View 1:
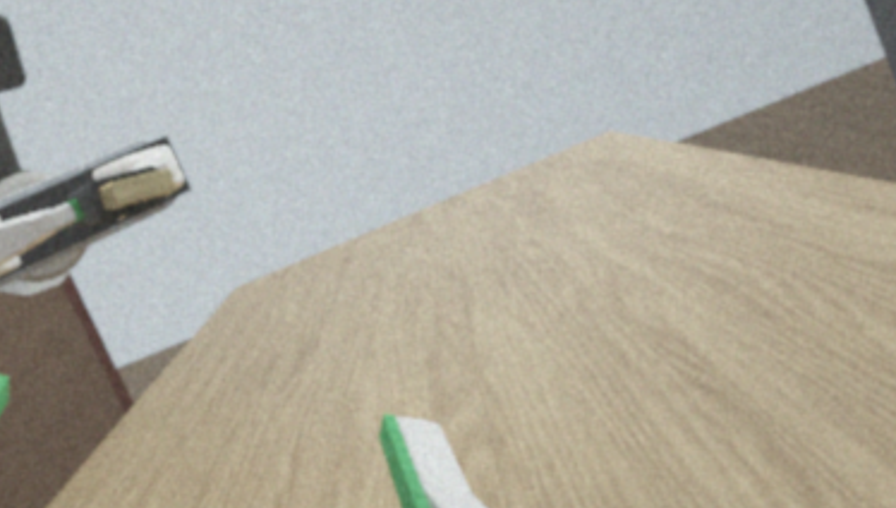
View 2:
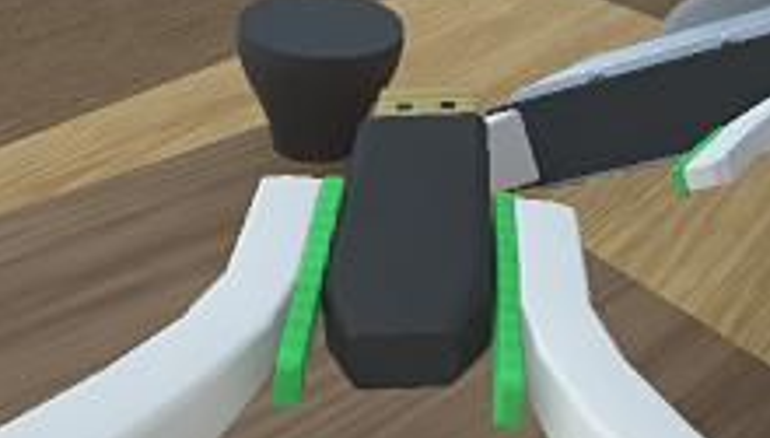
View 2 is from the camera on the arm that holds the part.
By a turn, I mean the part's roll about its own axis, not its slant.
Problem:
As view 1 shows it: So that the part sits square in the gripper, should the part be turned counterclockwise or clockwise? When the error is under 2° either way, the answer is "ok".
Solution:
Counterclockwise

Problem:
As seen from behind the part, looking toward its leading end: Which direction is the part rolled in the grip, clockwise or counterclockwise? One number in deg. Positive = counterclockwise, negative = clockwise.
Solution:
9.1

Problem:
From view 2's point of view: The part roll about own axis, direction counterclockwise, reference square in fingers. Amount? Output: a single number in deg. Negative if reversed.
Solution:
9.1
